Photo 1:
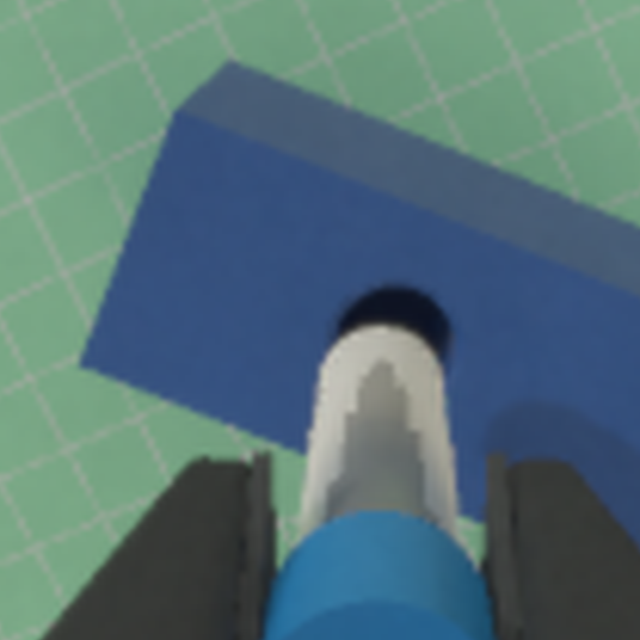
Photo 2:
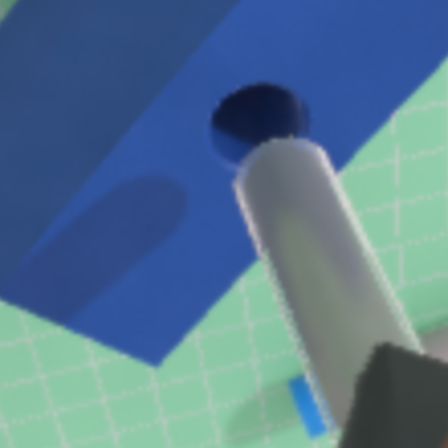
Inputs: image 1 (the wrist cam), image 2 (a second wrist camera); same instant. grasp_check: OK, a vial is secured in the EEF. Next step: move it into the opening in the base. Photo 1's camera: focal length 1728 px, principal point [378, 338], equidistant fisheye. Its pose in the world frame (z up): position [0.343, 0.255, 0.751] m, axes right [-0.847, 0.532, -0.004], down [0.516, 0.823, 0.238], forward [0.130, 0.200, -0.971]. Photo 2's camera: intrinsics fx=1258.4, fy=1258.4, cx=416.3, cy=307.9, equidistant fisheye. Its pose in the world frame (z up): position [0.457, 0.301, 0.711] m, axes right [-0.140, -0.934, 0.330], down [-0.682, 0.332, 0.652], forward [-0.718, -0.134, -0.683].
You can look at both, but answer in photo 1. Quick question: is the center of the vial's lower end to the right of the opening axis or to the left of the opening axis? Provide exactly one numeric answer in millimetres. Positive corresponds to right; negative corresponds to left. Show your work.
Tip at [380, 385], opening at [395, 347]
Gap along the axis ≈ 11.9 mm
Pushed straight in, it lands at [381, 353]
Its miss has a component of 13.8 px left
Scale that way ≈ 10.09 px/mm
Offset = 13.8 / 10.09 = 1.4 mm
So: -1.4
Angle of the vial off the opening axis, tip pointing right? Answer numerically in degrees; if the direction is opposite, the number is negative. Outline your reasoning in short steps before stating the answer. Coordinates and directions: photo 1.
Tip at [380, 385]
50 mm back along its center line: [379, 588]
If it were straight, that would be at [379, 588]
The difference has a component of 0.0 px left
At about 15.43 px/mm, that's 0.0 / 15.43 = 0.0 mm
Its rear end leans asin(0.0 / 50) = 0° that way
So: 0
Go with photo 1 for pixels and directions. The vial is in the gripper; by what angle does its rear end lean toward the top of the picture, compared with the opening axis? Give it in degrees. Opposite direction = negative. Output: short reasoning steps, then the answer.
Tip at [380, 385]
50 mm back along its center line: [379, 588]
If it were straight, that would be at [379, 588]
The difference has a component of 0.0 px toward the bottom of the picture
At about 14.25 px/mm, that's 0.0 / 14.25 = 0.0 mm
Its rear end leans asin(0.0 / 50) = 0° that way
So: 0
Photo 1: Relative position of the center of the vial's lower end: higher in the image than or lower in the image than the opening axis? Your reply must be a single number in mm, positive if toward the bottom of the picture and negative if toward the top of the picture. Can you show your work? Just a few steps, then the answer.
Tip at [380, 385], opening at [395, 347]
Gap along the axis ≈ 11.9 mm
Pushed straight in, it lands at [381, 353]
Its miss has a component of 5.6 px toward the bottom of the picture
Scale that way ≈ 9.78 px/mm
Offset = 5.6 / 9.78 = 0.6 mm
So: 0.6
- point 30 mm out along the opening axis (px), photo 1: [397, 436]
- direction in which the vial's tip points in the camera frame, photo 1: [0.00, -0.24, 0.97]
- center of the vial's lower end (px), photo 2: [280, 174]
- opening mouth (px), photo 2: [257, 129]
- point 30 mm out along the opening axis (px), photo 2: [323, 282]
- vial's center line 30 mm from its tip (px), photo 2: [356, 347]
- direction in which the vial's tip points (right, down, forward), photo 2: [-0.33, -0.65, 0.68]
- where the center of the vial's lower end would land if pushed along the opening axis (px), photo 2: [256, 119]
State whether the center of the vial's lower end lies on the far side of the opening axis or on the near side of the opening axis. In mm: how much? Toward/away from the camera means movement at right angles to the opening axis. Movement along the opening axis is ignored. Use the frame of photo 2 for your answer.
near side, 1.4 mm
